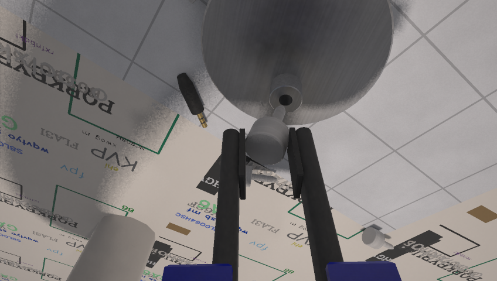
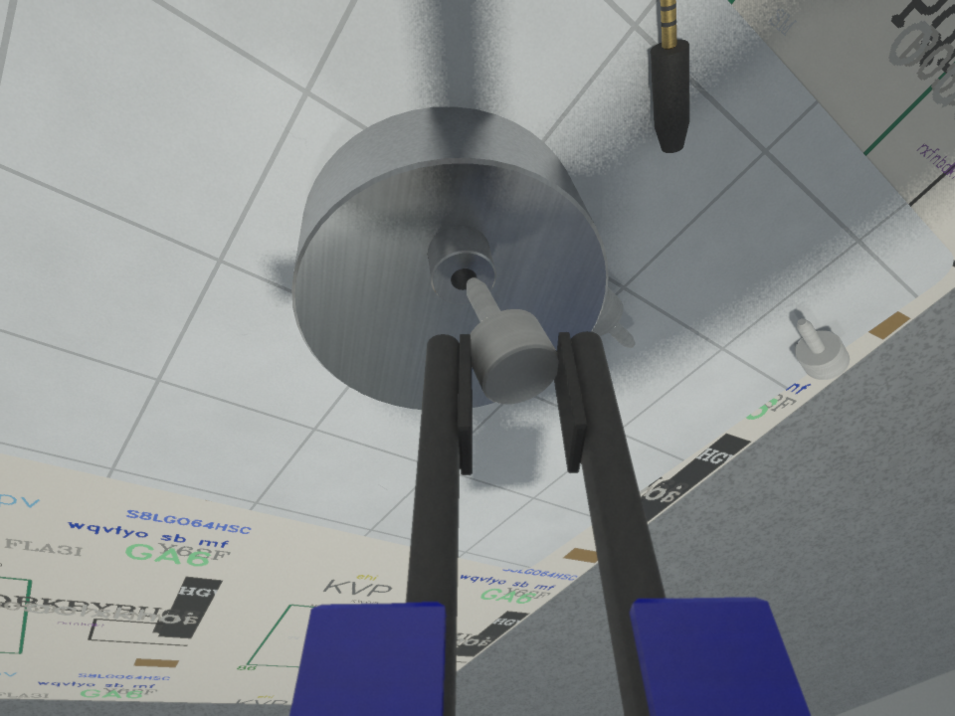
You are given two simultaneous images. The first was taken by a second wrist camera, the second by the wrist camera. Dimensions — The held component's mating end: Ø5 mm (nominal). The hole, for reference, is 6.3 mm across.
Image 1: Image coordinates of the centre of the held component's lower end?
(281, 107)
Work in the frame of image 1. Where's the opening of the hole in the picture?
(285, 100)
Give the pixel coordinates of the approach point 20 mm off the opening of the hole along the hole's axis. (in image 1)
(284, 127)
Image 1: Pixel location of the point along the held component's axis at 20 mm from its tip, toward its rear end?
(270, 133)
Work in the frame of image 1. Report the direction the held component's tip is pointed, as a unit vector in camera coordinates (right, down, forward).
[0.31, -0.61, 0.73]
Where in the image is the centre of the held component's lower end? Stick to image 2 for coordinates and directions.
(472, 282)
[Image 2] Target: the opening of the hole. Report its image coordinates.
(463, 279)
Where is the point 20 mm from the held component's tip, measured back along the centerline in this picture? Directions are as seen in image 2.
(503, 340)
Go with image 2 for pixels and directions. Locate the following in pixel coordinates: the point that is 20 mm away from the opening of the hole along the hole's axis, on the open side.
(474, 335)
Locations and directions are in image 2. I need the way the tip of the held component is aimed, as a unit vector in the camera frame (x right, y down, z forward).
[-0.32, -0.68, 0.66]
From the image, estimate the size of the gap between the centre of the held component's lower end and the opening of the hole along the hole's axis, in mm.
3.8 mm
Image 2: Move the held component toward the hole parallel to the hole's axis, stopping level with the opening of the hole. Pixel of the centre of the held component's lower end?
(470, 273)
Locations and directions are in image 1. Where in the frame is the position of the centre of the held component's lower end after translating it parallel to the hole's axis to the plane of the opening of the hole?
(281, 102)
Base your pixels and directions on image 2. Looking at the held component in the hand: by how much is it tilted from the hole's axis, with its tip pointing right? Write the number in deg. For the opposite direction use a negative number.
-11
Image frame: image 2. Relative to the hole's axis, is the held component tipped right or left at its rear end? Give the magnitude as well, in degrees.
Right, 11 deg
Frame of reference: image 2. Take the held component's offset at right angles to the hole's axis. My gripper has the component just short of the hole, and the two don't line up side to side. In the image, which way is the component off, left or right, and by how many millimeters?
Right, 1.8 mm
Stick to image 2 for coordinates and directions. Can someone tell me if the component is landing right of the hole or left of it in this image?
It's landing right of it.
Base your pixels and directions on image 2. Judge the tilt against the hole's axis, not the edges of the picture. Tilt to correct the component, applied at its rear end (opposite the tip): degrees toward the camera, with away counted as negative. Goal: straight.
3°
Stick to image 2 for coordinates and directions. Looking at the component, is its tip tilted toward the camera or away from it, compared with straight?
toward
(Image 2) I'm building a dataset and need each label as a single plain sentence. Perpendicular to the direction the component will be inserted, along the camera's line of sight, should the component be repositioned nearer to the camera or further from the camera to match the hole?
It should be repositioned further from the camera.
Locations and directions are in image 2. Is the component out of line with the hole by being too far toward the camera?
Yes
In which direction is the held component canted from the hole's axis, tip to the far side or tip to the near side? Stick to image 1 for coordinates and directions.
Far side
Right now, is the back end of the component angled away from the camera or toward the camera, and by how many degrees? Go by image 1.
Toward the camera, 2 degrees
